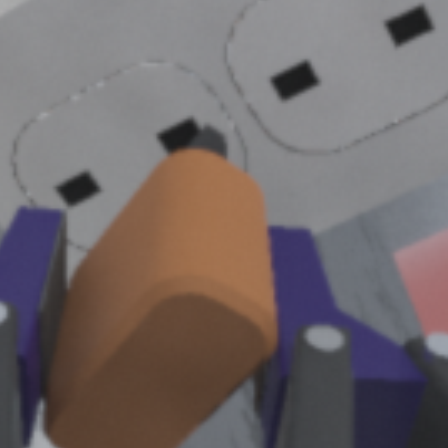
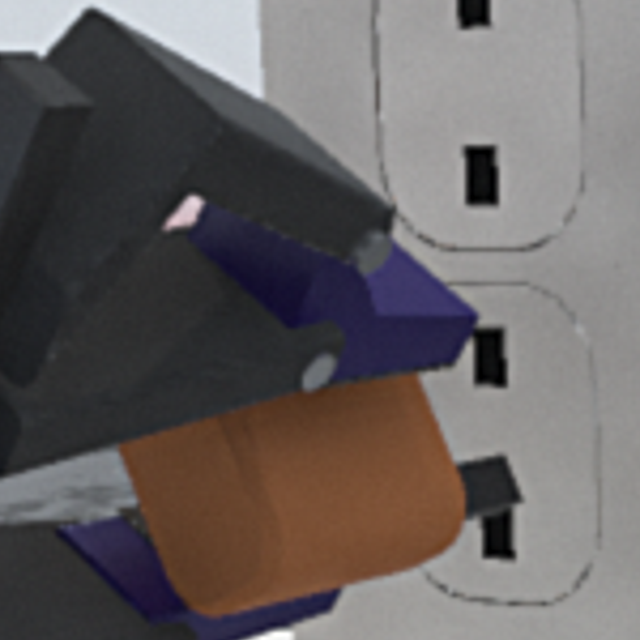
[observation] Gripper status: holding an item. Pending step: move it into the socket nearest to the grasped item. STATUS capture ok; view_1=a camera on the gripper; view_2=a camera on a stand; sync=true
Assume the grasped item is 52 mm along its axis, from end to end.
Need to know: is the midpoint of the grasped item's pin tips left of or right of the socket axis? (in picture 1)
right

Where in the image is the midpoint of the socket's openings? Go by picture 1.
(128, 163)

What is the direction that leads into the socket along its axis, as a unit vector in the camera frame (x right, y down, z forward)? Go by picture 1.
[-0.02, -0.54, 0.84]

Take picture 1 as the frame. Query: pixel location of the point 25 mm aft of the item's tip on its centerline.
(161, 270)

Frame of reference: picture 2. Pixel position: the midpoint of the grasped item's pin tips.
(472, 400)

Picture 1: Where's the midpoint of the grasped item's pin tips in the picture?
(168, 187)

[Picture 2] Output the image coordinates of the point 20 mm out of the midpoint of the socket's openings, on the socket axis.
(390, 463)

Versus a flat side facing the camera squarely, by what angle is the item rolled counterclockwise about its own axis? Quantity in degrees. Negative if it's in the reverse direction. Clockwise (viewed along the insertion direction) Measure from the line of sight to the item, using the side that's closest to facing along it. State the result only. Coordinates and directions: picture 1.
-31

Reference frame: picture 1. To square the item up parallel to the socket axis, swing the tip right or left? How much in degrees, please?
0 deg

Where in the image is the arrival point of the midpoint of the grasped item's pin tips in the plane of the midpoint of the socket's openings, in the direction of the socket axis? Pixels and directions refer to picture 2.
(514, 393)

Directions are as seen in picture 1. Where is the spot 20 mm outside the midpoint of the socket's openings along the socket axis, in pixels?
(119, 222)

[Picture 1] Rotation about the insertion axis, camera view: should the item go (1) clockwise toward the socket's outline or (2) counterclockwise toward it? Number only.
1

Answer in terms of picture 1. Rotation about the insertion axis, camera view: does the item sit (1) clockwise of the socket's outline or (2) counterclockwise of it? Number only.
2

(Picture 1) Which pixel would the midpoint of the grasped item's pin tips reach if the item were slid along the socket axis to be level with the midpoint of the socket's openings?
(169, 163)

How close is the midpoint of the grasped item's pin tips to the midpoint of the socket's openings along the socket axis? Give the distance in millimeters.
8.5 mm

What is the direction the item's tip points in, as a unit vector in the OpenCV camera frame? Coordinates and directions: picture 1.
[-0.02, -0.54, 0.84]

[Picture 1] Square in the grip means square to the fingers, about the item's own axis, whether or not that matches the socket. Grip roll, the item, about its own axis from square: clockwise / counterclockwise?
clockwise

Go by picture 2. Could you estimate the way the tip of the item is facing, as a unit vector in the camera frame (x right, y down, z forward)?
[0.53, -0.13, 0.84]

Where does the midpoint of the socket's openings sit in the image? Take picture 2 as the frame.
(493, 443)
